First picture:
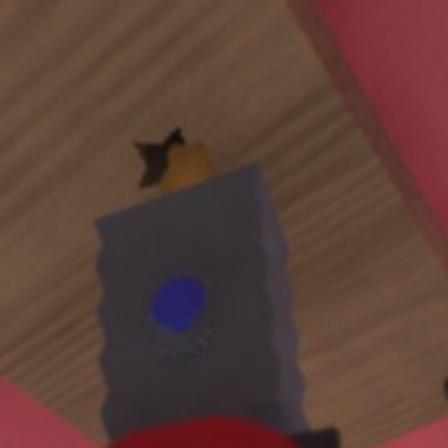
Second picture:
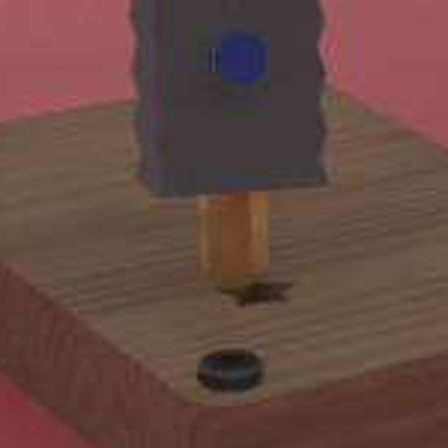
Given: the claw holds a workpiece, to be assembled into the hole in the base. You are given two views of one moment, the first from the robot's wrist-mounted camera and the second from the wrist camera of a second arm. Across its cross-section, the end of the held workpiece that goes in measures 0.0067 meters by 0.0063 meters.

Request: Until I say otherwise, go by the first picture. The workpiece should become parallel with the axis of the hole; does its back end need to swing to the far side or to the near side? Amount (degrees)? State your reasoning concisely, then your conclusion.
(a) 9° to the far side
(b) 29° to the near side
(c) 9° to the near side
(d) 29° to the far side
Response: If it were straight, the workpiece would be seen about 33° from end-on
It's seen about 42° from end-on
Its back end leans 42 - 33 = 9° to the far side, so its leading end points to the near side
Answer: c

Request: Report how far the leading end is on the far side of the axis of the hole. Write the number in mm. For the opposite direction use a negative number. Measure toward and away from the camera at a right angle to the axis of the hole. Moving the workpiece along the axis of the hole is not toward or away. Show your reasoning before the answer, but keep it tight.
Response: The first picture: leading end at (188, 157), hole at (169, 165)
The second picture: leading end at (234, 284), hole at (258, 291)
Let g be the gap along the axis, d the offset away from the first picture's camera, and s the offset to the right in the first picture
s ≈ 2.1 mm
In the first picture it looks -0.7 mm out along the axis: 0.54 g + 0.84 d - 0.02 s = -0.7
In the second picture it looks 0.7 mm out along the axis: 0.92 g + 0.38 d + 0.06 s = 0.7
Solving: g = 1.3 mm, d = -1.6 mm
Answer: -1.6

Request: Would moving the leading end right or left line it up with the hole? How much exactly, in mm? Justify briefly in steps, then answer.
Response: Leading end at (188, 157), hole at (169, 165)
Gap along the axis ≈ 1.3 mm
Pushed straight in, it lands at (188, 150)
Its miss has a component of 19.3 px right
Scale that way ≈ 9.3 px/mm
Offset = 19.3 / 9.3 = 2.1 mm
Answer: 2.1 mm left

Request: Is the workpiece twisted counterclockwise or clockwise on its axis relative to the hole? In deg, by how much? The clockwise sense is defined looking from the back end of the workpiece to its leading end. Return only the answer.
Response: 17° clockwise

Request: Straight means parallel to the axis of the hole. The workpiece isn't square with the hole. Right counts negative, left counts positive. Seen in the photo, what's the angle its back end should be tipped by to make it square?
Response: 3°
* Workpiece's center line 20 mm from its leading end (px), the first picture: (201, 316)
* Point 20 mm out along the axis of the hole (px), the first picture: (168, 295)
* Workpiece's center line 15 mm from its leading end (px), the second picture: (229, 133)
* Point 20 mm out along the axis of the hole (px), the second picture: (257, 99)
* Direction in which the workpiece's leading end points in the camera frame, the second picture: [0.02, 0.99, 0.14]
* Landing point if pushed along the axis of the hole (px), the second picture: (234, 296)

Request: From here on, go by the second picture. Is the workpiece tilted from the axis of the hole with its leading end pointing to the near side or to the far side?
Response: Near side

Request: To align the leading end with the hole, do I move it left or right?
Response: Right

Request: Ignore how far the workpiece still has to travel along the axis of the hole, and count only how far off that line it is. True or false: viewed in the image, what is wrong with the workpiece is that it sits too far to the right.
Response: False
